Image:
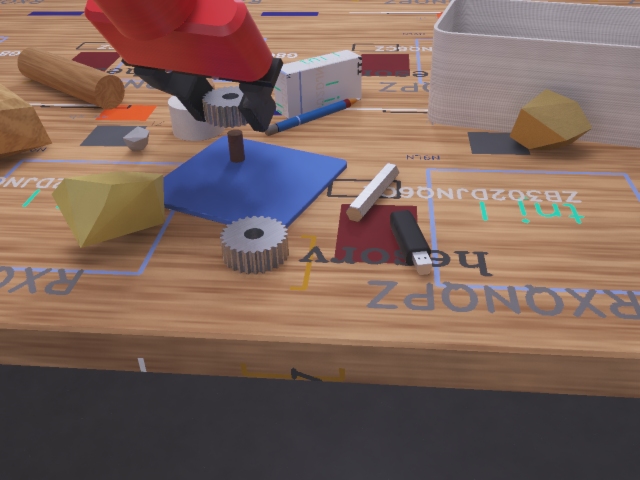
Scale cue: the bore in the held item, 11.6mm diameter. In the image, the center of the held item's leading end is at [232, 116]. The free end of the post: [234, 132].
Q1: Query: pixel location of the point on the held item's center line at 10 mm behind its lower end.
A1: [231, 102]
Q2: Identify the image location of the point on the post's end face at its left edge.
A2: [227, 133]
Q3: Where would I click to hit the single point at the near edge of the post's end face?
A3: [235, 135]
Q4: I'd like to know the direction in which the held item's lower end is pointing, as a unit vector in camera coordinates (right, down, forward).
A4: [0.02, 0.83, 0.56]
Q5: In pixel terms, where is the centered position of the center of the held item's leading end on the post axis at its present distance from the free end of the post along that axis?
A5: [233, 116]
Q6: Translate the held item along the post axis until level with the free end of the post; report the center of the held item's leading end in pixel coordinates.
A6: [234, 132]
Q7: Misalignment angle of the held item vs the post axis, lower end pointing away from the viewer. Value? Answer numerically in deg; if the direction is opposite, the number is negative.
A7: 0
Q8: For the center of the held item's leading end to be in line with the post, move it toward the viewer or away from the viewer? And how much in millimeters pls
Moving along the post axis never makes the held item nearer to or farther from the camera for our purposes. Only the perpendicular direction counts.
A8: 0.1 mm toward
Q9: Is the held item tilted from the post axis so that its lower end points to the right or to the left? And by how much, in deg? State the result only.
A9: 0°
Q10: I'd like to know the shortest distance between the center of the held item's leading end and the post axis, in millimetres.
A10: 0.3
